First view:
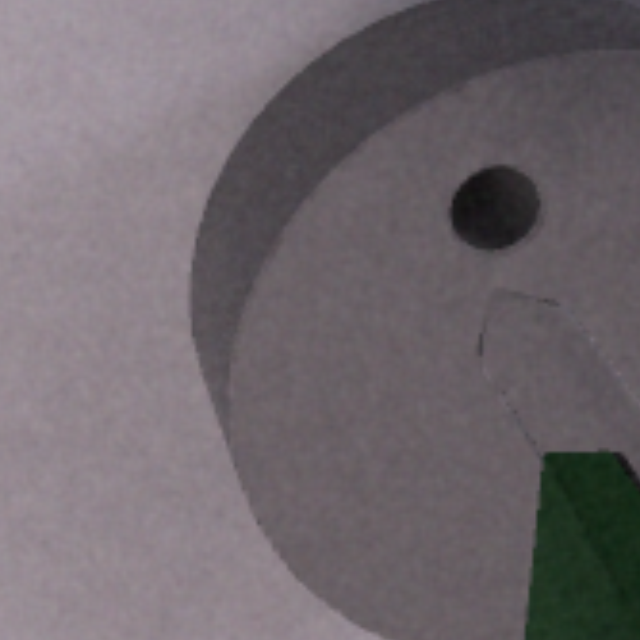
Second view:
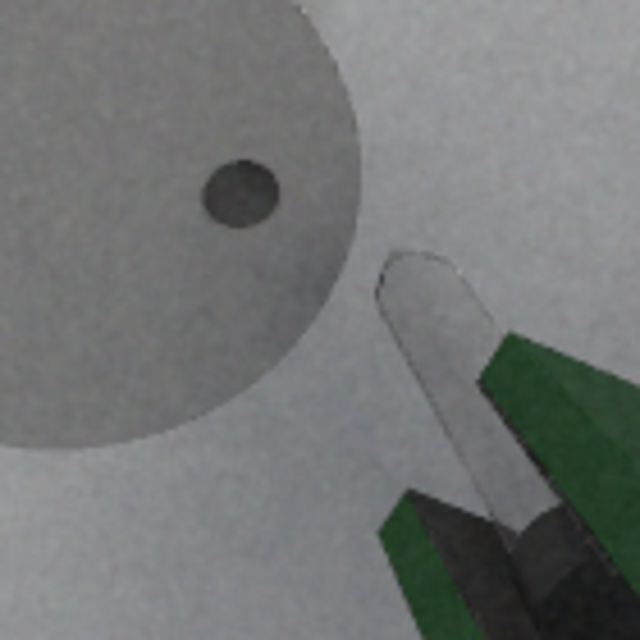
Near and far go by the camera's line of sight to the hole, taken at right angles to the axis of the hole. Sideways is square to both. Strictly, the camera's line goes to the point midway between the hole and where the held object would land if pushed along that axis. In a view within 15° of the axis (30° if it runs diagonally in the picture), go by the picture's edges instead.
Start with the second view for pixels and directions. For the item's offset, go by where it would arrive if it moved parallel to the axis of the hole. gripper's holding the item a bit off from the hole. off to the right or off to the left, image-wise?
to the right

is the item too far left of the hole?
no

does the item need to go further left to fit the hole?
yes

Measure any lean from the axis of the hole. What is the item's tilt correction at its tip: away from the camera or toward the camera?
The tip needs 2° toward the camera.

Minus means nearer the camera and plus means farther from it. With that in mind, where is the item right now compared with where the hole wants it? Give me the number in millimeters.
-3.3 mm
